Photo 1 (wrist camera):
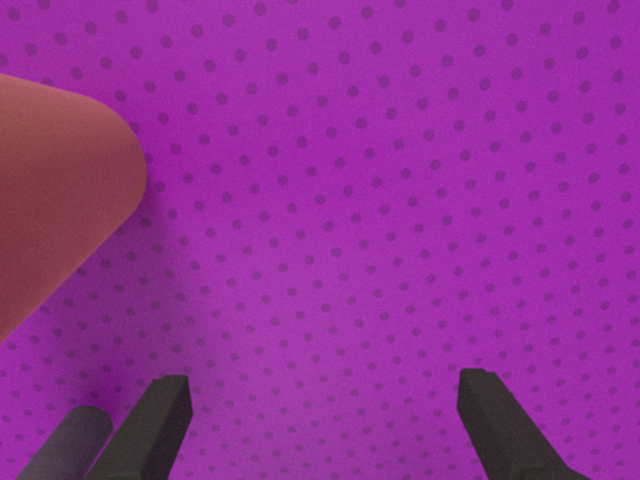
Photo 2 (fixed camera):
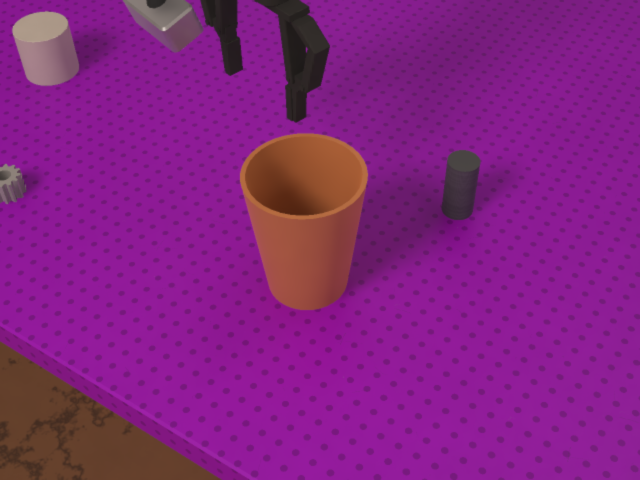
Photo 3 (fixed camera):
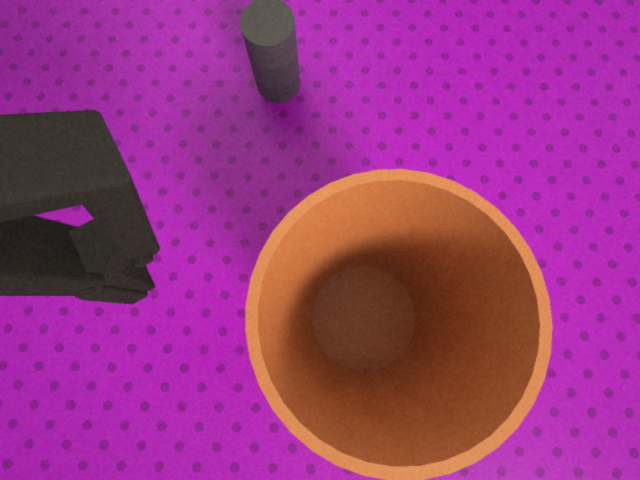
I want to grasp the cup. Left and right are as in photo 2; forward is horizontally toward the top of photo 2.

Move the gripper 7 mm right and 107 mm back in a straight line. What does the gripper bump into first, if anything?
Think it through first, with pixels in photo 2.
Path of the gripper's tip: [264, 93] to [267, 186]
Height above the table: 92 mm to 92 mm
After 33 mm, a finger hits the cup at [298, 134].
Answer: The cup
